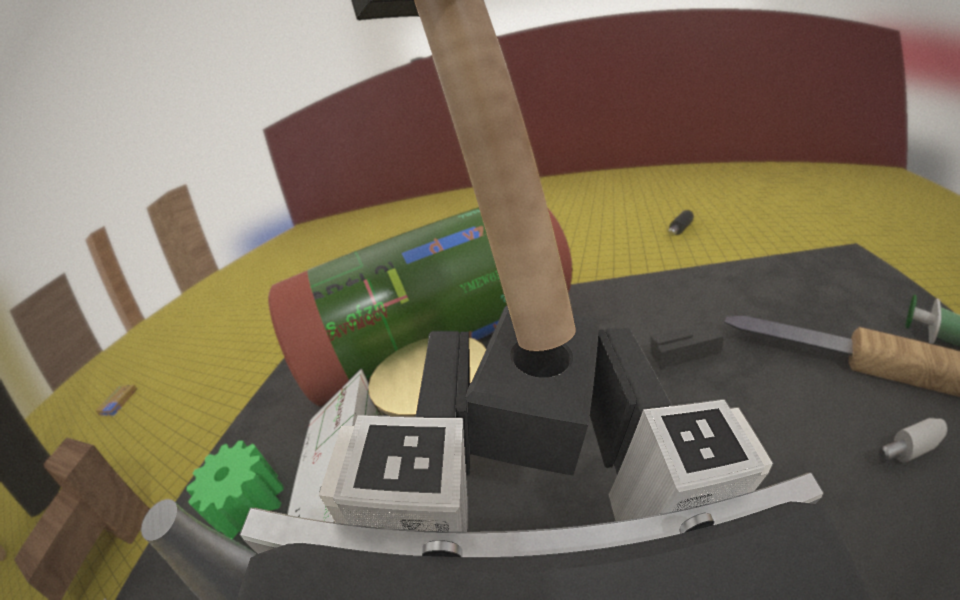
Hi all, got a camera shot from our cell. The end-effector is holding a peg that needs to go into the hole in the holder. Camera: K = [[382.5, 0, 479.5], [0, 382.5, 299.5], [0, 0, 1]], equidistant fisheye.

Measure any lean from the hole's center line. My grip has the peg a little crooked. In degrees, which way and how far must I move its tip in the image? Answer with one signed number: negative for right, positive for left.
17°
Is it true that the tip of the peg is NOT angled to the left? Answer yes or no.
yes
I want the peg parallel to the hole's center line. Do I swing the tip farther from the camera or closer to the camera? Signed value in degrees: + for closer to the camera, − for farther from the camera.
-10
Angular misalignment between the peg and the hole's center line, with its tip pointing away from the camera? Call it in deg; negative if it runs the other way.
-10
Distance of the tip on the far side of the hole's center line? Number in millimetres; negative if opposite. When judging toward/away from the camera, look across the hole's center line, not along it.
0.5
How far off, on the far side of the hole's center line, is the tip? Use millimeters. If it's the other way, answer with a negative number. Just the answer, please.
0.5
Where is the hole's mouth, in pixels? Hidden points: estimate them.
x=541, y=355
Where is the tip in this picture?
x=546, y=335
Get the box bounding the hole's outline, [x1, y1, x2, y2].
[512, 337, 570, 375]
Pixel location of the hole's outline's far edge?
x=543, y=337
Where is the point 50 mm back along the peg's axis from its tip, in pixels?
x=470, y=63
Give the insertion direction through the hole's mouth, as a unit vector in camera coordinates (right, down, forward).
[0.03, 0.83, 0.55]
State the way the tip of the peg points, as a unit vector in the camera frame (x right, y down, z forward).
[0.28, 0.90, 0.33]
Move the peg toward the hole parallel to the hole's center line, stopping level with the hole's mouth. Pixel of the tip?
x=544, y=353
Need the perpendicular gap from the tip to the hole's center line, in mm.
0.7 mm
